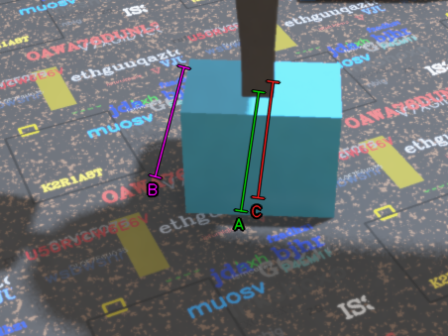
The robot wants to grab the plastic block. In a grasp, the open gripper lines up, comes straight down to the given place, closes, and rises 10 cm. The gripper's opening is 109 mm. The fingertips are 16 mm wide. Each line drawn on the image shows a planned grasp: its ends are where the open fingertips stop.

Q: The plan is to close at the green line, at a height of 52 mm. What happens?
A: It's held firmly, and lifts cleanly.
